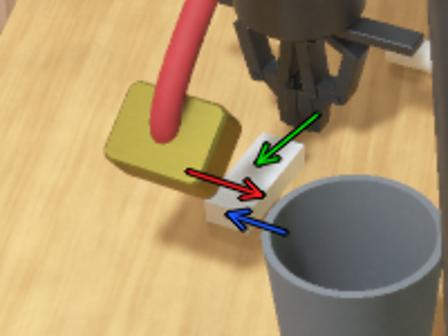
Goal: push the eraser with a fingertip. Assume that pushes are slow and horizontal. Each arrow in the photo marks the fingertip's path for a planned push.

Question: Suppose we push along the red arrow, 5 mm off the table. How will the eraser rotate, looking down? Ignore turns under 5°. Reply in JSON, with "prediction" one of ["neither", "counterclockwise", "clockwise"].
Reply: {"prediction": "counterclockwise"}
